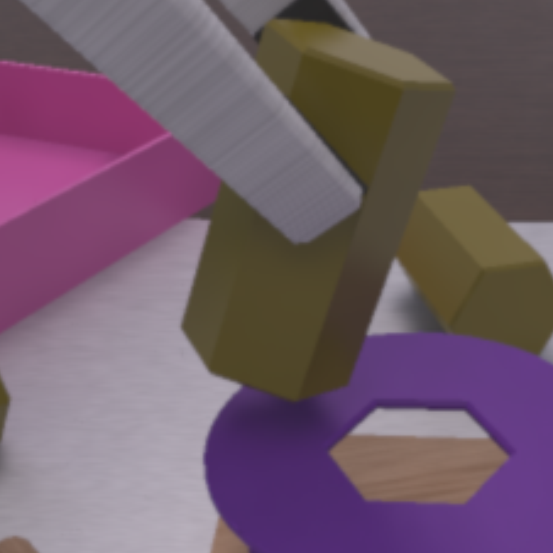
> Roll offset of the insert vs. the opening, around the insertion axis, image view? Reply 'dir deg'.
cw 2.7
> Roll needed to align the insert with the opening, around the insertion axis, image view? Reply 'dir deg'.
ccw 2.7
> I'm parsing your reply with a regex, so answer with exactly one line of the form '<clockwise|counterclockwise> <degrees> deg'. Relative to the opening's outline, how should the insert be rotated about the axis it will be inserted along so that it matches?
counterclockwise 2.7 deg
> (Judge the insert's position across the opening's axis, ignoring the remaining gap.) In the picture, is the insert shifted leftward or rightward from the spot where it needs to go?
It's shifted leftward.
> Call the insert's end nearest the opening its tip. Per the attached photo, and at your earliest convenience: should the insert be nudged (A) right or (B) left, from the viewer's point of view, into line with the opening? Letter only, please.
A
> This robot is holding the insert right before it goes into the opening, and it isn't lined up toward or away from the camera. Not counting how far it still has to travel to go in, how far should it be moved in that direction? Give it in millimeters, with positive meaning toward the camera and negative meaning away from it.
+14.8 mm
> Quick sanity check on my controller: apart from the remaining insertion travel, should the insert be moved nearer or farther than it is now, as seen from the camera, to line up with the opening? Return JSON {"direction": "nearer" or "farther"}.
{"direction": "nearer"}
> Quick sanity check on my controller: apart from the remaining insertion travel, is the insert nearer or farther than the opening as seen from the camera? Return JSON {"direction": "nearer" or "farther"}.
{"direction": "farther"}
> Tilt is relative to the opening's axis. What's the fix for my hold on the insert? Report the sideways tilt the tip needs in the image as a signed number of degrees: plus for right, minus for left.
19.7°
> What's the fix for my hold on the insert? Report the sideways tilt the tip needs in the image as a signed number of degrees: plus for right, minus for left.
19.7°
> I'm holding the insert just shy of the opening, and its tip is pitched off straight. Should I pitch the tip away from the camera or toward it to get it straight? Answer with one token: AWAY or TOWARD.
AWAY
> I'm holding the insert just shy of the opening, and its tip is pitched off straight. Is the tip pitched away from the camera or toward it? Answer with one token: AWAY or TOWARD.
TOWARD
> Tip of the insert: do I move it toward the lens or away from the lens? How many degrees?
Away from the lens, 10.3°
